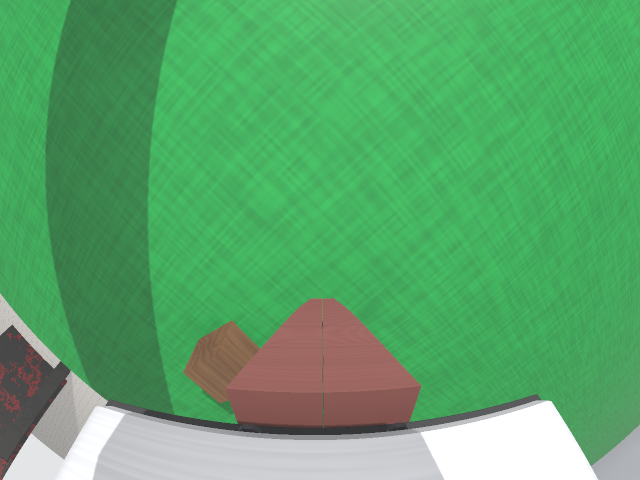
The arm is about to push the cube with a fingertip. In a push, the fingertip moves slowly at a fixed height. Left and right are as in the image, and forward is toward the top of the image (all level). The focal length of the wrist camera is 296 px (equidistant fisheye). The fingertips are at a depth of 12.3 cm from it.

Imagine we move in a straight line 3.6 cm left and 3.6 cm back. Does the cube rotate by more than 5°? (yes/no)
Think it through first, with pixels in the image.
The push goes from [322, 312] to [249, 367].
In the image, it goes mostly left.
The center of mass is at [225, 362].
The push's line passes below the center of mass.
Pushing left, below the center of mass, turns it clockwise.
Answer: yes
